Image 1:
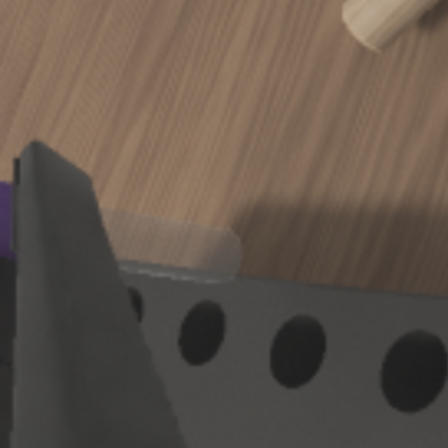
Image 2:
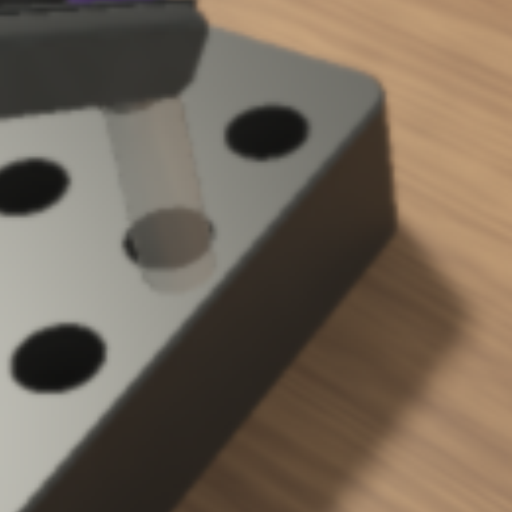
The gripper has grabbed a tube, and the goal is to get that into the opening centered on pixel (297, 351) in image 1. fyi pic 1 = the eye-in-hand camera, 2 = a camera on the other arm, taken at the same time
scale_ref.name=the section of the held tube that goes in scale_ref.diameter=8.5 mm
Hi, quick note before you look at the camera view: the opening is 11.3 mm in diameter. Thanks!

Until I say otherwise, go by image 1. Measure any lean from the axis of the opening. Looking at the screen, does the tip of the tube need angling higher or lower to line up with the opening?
Lower
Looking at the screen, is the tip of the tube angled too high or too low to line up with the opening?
Too high
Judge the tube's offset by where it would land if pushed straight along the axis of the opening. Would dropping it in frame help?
Yes
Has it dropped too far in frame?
No
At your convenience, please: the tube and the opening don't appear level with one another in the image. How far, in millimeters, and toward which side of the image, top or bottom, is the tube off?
Toward the top, 10.4 mm
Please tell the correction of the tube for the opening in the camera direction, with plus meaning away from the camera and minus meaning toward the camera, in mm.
-11.5 mm
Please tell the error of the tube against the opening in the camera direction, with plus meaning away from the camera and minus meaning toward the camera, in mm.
+11.5 mm
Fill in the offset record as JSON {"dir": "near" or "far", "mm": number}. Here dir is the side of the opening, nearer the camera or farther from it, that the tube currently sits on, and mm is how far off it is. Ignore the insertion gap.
{"dir": "far", "mm": 11.5}
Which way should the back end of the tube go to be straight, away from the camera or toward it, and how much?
Toward the camera, 6 degrees.
